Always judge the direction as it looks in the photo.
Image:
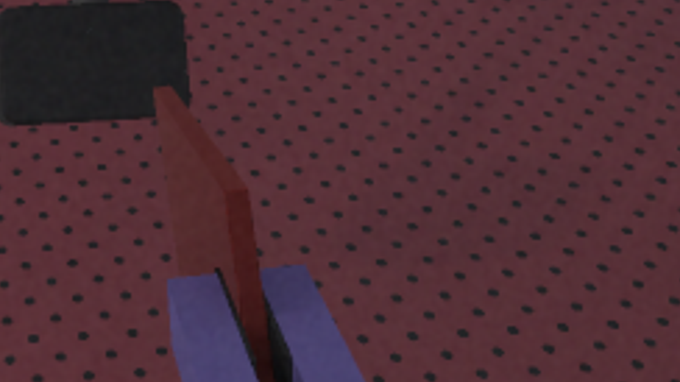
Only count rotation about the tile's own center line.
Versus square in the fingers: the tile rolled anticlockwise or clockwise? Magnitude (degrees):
anticlockwise, 2 degrees
